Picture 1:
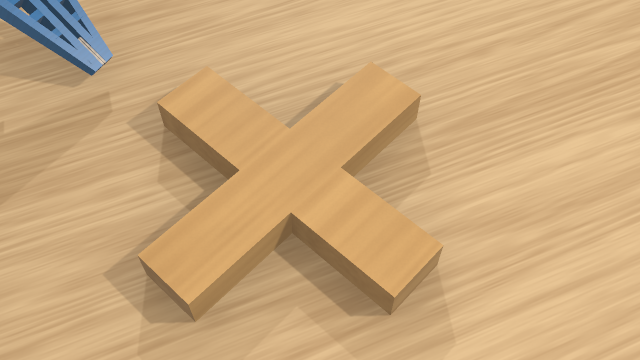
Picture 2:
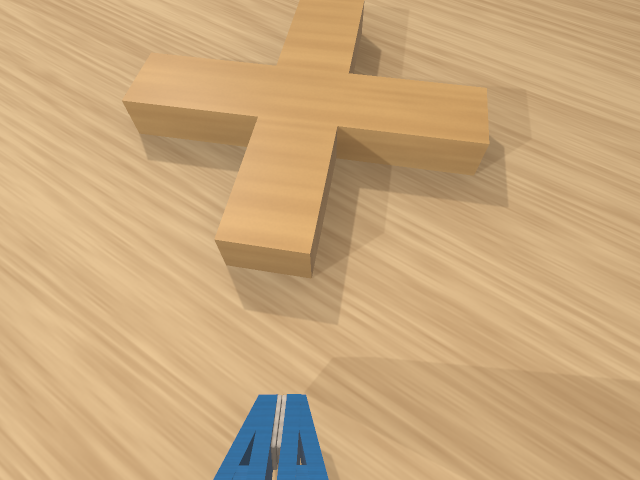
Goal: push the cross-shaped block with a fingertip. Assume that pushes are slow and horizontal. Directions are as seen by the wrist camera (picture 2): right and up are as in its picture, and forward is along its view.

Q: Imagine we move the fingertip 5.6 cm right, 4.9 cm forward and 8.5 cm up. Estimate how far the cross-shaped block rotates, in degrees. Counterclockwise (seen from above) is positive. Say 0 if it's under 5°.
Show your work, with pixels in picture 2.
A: The push goes from (283, 405) to (448, 117).
In picture 2, it goes mostly up.
The center of mass is at (306, 111).
The push's line passes right of the center of mass.
Pushing up, right of the center of mass, turns it counterclockwise.
Answer: 15
